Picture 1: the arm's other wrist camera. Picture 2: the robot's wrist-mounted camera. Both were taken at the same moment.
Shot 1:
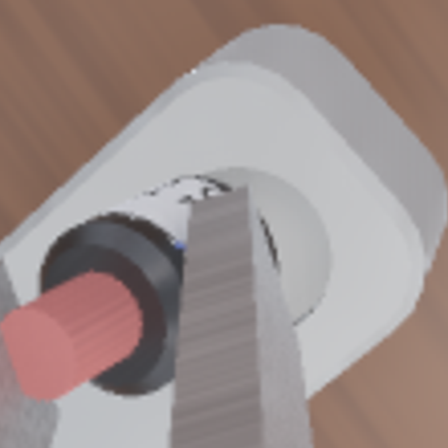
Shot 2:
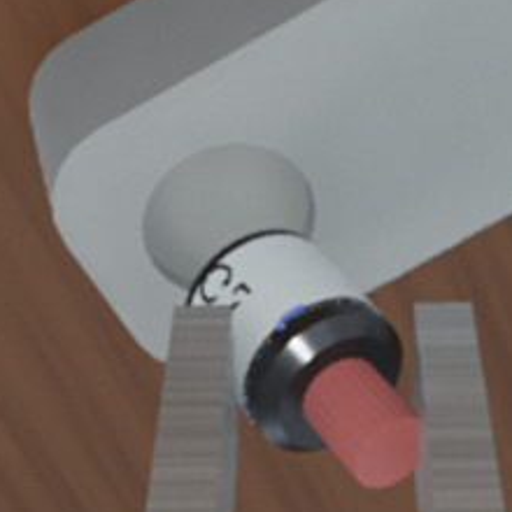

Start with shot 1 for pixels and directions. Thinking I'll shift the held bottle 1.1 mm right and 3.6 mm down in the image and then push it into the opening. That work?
Not yet. Swing the held bottle's back end 16 deg right, pivoting on its leading end. Then make that move, and guide it straight in.
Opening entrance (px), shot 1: (242, 254)
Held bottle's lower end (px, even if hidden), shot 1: (212, 252)
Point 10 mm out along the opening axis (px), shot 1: (223, 279)
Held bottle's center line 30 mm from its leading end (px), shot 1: (67, 336)
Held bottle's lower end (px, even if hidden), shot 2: (247, 290)
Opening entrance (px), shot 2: (230, 222)
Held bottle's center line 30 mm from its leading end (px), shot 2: (368, 425)
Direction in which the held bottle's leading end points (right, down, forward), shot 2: [-0.52, -0.56, 0.64]
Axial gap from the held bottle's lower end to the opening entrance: 10.7 mm
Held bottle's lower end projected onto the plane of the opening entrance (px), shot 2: (231, 247)
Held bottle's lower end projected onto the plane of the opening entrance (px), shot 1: (233, 227)
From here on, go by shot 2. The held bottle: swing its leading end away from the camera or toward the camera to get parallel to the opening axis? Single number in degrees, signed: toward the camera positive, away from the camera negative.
-8
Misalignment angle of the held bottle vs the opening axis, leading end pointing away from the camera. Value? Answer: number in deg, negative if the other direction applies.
-8
